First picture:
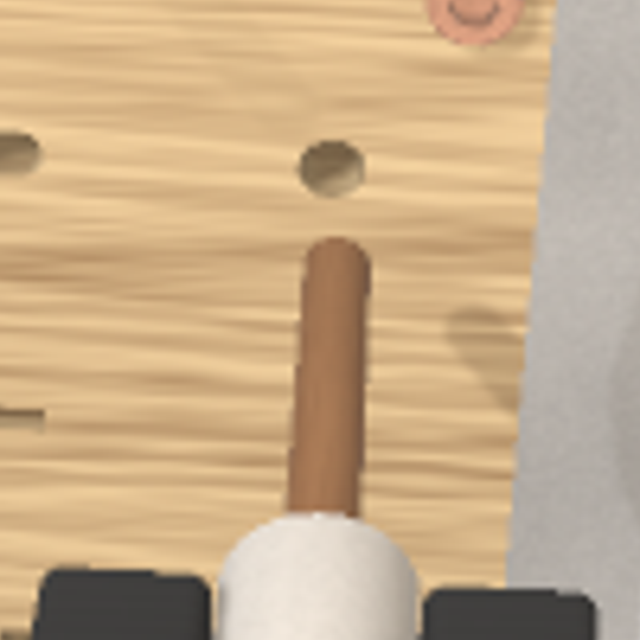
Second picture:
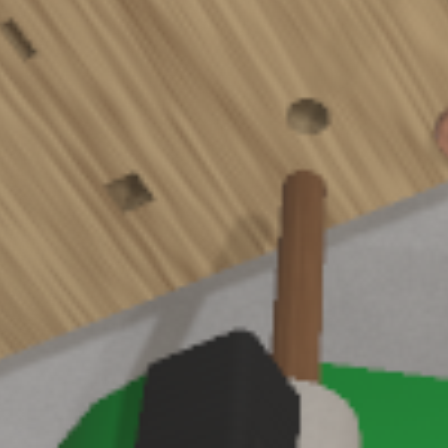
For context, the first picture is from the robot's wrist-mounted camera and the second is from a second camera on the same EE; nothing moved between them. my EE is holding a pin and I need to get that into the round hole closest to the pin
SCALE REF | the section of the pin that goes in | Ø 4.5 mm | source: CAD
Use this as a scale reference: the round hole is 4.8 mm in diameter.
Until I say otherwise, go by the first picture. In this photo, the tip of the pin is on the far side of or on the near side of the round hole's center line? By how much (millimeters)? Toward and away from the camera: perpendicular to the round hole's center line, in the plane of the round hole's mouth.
Far side, 0.4 mm
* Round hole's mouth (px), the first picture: (332, 169)
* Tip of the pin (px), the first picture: (337, 265)
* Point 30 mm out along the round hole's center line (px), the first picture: (317, 426)
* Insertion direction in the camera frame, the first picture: [0.05, -0.51, 0.86]
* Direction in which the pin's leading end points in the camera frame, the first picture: [0.05, -0.51, 0.86]
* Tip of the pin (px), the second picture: (304, 187)
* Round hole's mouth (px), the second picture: (307, 117)
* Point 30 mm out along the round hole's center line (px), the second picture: (298, 302)
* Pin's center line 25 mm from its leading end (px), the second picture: (295, 357)
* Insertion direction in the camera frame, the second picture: [0.10, -0.49, 0.87]
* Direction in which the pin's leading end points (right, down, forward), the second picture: [0.10, -0.48, 0.87]
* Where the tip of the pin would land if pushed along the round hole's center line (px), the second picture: (307, 123)
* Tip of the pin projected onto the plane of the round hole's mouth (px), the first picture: (341, 174)
